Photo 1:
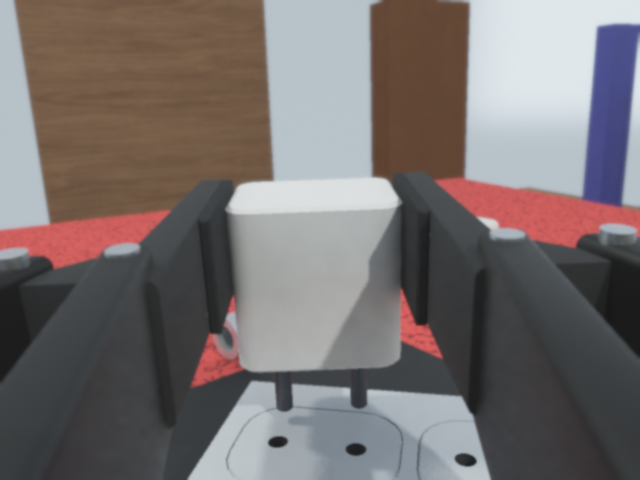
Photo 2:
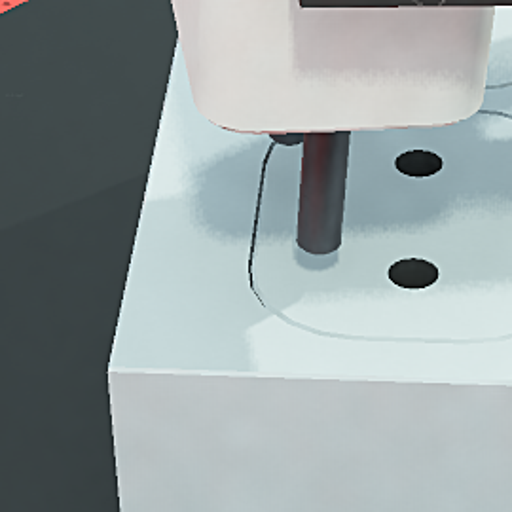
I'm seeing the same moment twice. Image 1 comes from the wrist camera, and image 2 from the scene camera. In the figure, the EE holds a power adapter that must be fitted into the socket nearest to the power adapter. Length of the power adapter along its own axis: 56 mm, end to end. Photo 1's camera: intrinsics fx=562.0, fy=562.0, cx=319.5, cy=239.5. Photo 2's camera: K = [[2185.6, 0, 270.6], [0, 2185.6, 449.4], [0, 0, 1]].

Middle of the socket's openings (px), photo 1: (316, 445)
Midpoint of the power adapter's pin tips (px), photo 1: (321, 406)
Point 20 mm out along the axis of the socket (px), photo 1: (313, 369)
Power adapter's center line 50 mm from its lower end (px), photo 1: (314, 219)
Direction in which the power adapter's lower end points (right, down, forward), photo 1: [0.04, 0.95, 0.32]
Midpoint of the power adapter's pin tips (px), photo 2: (302, 189)
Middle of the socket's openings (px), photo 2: (416, 216)
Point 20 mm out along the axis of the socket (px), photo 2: (421, 43)
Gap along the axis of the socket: 3.6 mm
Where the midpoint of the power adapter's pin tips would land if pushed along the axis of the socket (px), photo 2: (303, 218)
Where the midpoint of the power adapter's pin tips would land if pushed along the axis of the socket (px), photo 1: (322, 418)
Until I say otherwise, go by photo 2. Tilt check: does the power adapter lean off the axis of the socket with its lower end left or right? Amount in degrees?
Left, 4.0°
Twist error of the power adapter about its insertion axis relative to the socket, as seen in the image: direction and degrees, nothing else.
counterclockwise 12.9°
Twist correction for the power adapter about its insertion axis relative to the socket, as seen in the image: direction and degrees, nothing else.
clockwise 12.9°
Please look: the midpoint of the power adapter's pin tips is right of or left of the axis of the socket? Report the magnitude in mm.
Left, 11.4 mm
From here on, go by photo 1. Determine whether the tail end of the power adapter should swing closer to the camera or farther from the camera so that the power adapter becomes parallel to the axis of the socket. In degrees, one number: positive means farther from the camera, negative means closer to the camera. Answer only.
4.1
